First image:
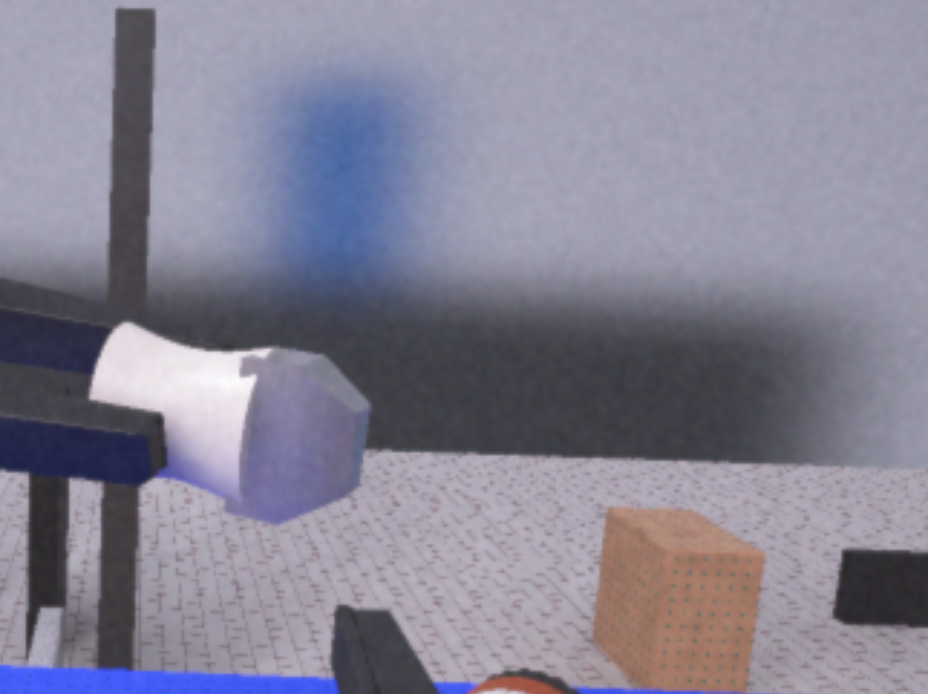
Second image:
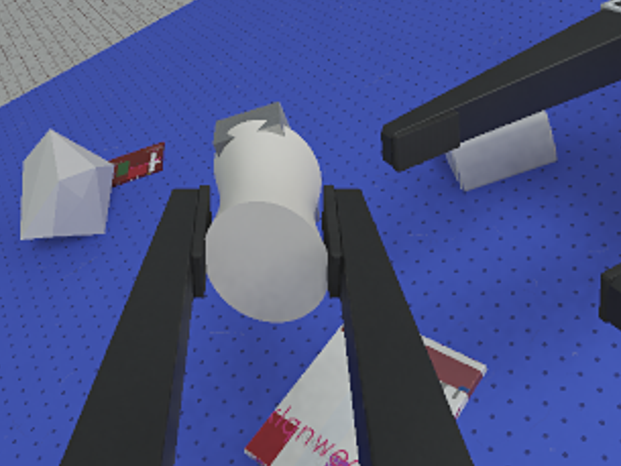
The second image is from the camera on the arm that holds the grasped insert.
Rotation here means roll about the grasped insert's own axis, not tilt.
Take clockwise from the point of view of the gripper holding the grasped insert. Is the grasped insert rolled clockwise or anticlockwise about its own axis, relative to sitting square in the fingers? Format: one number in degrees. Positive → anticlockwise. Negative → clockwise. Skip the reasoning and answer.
20
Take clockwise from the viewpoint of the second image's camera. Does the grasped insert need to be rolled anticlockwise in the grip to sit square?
No
